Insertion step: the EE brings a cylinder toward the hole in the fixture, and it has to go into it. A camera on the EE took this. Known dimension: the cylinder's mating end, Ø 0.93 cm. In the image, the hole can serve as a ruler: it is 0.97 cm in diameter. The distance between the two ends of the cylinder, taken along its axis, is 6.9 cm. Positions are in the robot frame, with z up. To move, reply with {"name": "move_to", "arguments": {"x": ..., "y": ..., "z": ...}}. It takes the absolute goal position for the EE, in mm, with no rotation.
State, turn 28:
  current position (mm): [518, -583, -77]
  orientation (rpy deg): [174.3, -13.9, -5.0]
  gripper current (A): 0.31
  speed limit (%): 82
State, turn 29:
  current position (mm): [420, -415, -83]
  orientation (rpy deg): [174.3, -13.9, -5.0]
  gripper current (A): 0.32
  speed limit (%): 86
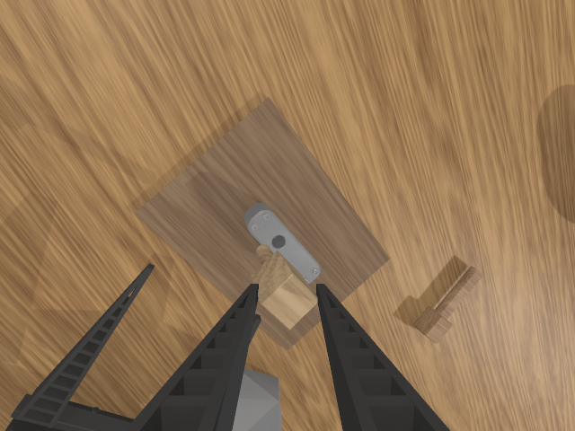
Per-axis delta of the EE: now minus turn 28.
[-98, 168, -6]
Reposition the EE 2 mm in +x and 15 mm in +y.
{"name": "move_to", "arguments": {"x": 422, "y": -400, "z": -83}}
